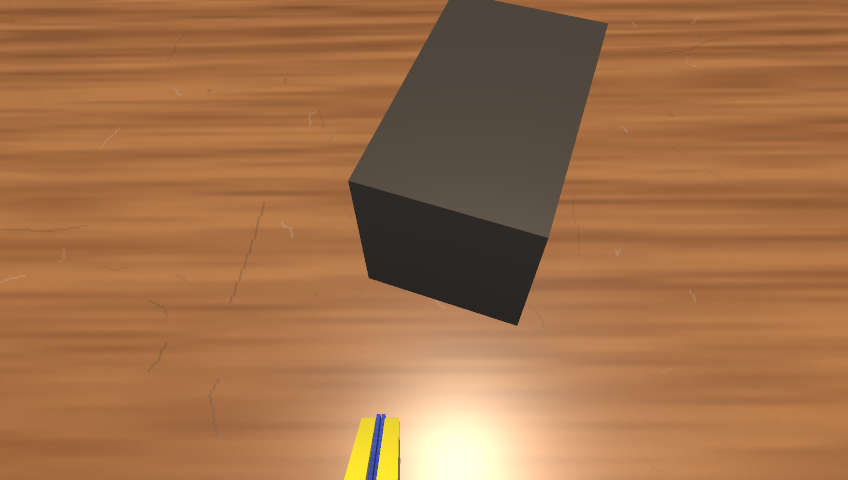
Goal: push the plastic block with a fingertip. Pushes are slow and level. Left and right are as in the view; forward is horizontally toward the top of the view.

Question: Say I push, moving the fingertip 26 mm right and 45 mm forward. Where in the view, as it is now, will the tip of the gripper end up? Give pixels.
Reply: (490, 246)

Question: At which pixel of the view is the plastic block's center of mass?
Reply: (484, 155)

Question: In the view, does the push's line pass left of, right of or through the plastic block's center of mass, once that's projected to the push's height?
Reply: Right of it

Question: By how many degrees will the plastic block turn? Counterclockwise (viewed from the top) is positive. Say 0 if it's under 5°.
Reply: 9
